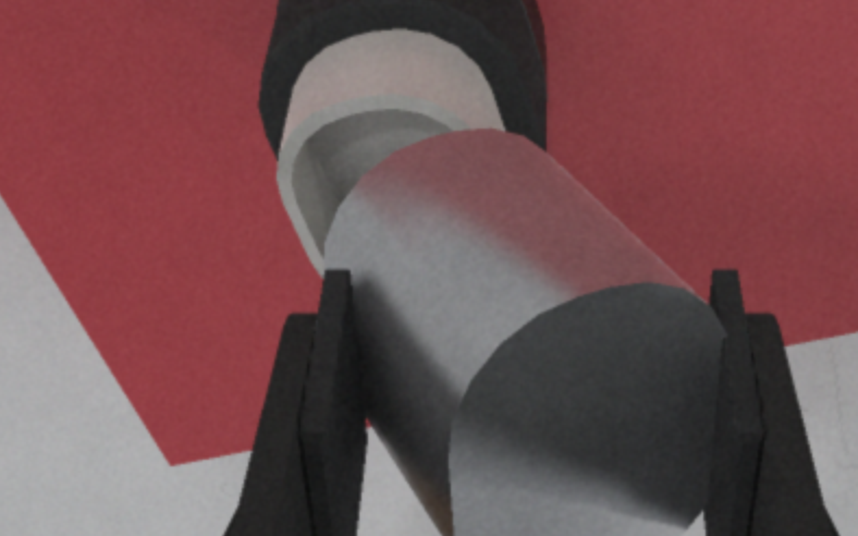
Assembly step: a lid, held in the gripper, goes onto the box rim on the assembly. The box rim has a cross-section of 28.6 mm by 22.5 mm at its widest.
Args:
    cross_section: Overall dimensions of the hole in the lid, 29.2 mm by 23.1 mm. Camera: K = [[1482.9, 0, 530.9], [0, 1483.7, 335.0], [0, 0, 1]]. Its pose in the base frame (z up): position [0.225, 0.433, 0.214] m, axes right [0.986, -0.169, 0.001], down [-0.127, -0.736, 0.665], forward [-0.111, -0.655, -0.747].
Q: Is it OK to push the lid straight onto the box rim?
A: No. Swing the lid's rear end 25° to the left and 10° further from the camera, pivoting on its leading end. Turn it 15° anticlockwise, as seen from its rear end. Move the lid 6.1 mm to the left and 2.9 mm further from the camera. Then guide it straight on.
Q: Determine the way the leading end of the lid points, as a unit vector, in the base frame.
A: [-0.45, -0.04, -0.89]
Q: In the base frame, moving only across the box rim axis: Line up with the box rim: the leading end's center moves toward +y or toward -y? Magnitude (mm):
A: 1.1 mm -y
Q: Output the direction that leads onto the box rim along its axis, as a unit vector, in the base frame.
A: [0.00, 0.00, -1.00]
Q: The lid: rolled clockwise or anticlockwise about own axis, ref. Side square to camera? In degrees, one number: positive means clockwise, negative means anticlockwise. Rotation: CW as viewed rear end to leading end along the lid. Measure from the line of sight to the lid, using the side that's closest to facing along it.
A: +29
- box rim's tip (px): (397, 210)
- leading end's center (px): (451, 279)
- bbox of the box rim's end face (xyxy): [276, 93, 513, 314]
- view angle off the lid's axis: 38°
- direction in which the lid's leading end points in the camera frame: [-0.43, -0.51, 0.74]
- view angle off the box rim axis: 37°
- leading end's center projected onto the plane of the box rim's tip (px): (457, 194)
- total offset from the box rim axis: 6.7 mm
